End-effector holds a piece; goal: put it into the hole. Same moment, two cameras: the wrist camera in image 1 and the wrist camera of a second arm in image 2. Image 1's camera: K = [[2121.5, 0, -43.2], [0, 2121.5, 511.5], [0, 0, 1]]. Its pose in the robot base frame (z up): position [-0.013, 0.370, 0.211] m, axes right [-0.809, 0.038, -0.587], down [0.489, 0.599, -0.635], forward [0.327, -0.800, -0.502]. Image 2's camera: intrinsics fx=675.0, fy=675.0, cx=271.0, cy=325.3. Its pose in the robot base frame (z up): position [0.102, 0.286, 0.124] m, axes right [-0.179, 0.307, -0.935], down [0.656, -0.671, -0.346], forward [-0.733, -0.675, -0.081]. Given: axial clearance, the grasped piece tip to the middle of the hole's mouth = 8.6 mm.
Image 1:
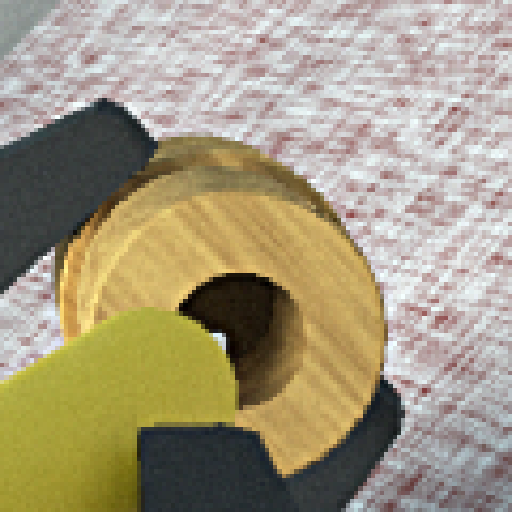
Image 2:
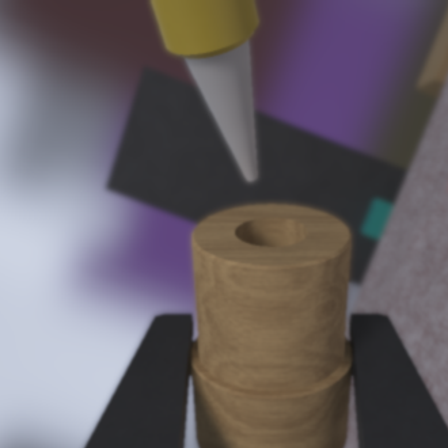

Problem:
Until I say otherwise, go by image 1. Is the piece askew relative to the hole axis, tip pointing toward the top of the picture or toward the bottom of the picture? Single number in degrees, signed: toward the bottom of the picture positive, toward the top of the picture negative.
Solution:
0
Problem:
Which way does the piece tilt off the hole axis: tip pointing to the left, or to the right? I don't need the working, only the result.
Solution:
Right
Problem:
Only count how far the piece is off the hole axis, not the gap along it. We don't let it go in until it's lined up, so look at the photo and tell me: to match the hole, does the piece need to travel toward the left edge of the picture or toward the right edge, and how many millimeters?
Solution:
Toward the right edge, 3 mm
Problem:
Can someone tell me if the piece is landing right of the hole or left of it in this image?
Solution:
It's landing left of it.
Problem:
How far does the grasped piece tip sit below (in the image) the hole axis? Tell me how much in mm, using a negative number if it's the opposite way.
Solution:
-1
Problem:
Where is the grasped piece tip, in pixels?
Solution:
[215, 343]
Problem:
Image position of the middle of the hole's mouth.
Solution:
[237, 341]
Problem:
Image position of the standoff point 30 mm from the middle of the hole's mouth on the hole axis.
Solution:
[289, 417]
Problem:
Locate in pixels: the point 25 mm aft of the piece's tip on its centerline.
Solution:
[135, 407]
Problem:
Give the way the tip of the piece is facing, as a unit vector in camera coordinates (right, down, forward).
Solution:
[0.32, -0.24, 0.92]
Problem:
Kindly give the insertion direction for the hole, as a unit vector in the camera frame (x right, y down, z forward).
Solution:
[0.01, -0.25, 0.97]
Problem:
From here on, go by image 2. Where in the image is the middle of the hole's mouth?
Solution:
[271, 231]
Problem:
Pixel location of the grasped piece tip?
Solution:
[252, 178]
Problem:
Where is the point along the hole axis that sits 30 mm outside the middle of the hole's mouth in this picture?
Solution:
[271, 13]
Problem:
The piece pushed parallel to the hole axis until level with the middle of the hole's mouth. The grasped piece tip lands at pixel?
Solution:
[252, 234]
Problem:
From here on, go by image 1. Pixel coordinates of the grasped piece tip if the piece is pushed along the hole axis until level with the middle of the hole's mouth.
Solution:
[204, 325]
